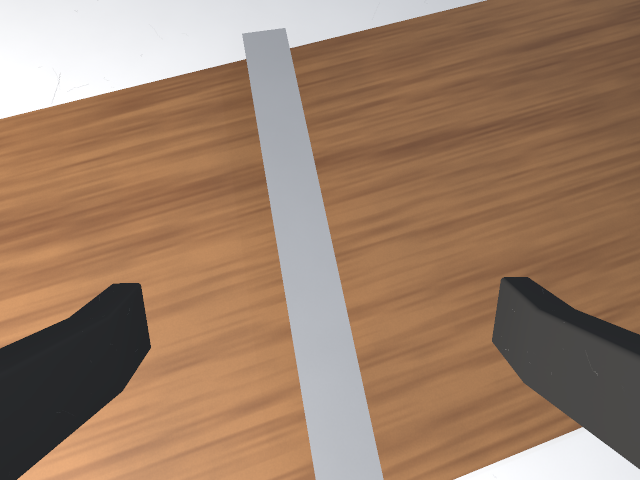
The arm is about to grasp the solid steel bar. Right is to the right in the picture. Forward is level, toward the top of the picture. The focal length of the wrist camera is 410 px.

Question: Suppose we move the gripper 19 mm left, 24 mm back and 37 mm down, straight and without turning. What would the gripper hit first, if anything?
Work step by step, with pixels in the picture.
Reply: Path of the gripper's tip: (322, 314) to (269, 397)
Height above the table: 78 mm to 41 mm
Nothing is in the way.
Answer: Nothing

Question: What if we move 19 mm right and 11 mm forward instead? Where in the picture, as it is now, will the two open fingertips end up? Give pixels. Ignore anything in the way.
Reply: (211, 283) and (549, 278)

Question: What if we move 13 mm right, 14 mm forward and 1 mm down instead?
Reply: (195, 274) and (527, 269)

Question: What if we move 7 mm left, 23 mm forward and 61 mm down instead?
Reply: (188, 292) and (420, 289)

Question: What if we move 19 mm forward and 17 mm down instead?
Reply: (172, 272) and (468, 268)

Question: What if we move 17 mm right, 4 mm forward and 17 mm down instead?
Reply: (213, 316) and (520, 310)

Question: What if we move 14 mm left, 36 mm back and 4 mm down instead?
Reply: (84, 446) and (462, 437)

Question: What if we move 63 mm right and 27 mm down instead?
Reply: (342, 331) and (630, 326)

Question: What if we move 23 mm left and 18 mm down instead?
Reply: (99, 326) and (410, 321)
